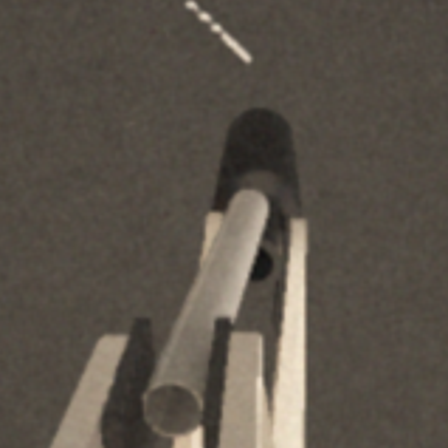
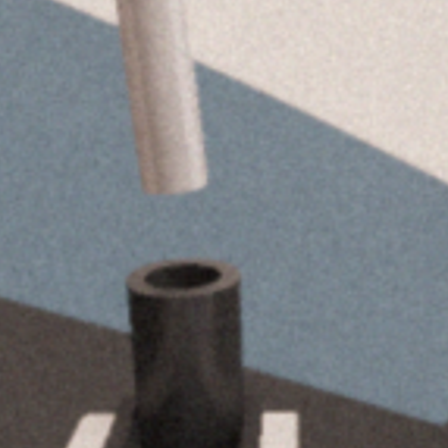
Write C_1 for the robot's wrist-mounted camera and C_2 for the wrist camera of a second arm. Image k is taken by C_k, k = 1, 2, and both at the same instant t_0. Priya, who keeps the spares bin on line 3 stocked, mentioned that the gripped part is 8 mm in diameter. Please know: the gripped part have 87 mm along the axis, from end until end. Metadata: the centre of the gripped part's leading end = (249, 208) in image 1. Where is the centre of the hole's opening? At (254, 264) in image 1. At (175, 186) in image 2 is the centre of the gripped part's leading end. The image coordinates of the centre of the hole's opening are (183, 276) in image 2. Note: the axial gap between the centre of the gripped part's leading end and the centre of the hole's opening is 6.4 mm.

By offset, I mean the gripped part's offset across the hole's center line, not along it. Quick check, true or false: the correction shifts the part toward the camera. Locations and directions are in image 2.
True

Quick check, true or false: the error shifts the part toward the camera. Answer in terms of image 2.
False
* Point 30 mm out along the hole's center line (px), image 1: (252, 321)
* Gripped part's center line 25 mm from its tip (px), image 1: (234, 246)
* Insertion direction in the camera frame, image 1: [-0.01, -0.51, 0.86]
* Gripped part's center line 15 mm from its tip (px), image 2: (158, 65)
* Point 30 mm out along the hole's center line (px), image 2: (170, 1)
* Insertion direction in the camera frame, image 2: [0.00, 0.86, 0.51]
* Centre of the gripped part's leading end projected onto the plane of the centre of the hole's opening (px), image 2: (177, 235)
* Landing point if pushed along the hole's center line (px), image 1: (249, 199)

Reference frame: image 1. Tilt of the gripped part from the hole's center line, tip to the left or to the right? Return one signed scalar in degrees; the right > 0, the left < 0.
5
